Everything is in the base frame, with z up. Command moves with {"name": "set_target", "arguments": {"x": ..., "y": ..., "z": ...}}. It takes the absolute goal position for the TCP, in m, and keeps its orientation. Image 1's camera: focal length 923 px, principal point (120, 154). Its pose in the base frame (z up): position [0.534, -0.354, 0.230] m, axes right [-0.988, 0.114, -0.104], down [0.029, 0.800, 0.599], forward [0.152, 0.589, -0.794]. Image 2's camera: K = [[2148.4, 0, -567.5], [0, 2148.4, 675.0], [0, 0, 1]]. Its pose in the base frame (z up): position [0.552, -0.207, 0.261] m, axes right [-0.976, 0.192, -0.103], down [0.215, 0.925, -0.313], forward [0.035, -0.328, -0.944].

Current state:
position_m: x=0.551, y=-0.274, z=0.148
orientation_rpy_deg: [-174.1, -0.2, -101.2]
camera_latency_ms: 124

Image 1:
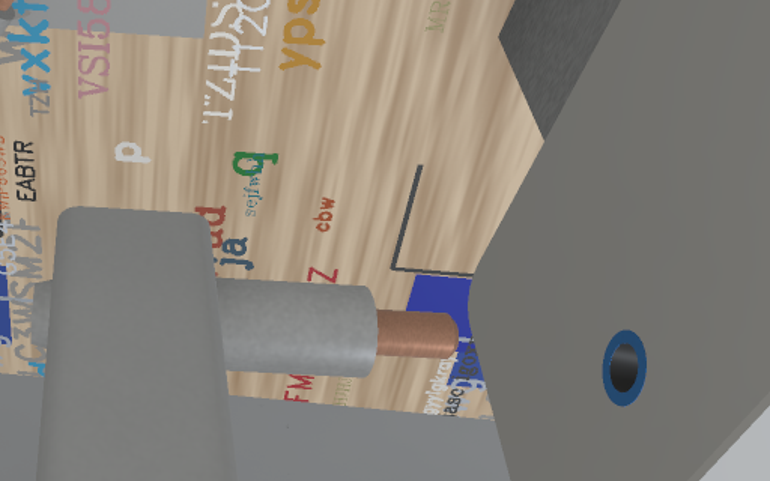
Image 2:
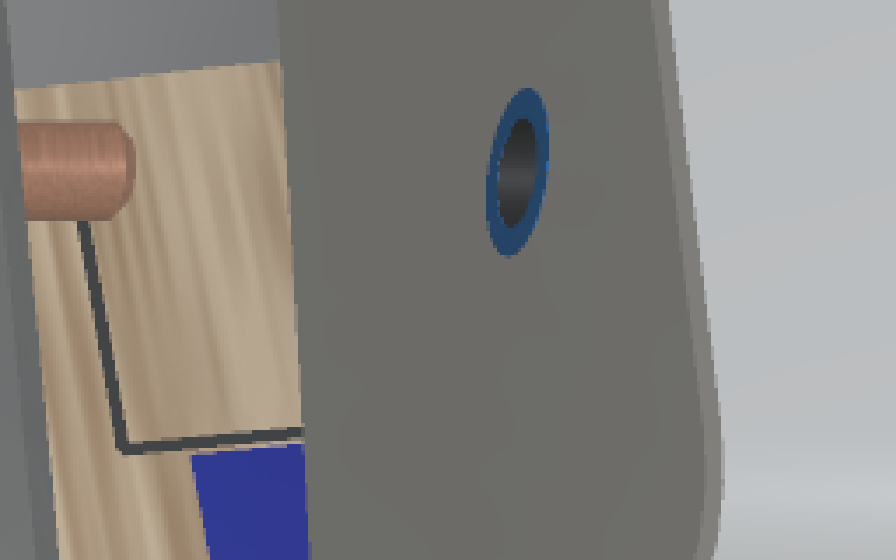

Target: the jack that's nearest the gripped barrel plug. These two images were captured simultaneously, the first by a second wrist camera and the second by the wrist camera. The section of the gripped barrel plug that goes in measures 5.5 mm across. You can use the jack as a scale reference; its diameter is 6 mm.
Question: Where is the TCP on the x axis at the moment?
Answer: 0.551 m
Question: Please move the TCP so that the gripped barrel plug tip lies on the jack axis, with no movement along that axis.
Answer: {"name": "set_target", "arguments": {"x": 0.551, "y": -0.274, "z": 0.148}}
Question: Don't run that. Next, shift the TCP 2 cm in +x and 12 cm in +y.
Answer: {"name": "set_target", "arguments": {"x": 0.571, "y": -0.154, "z": 0.148}}
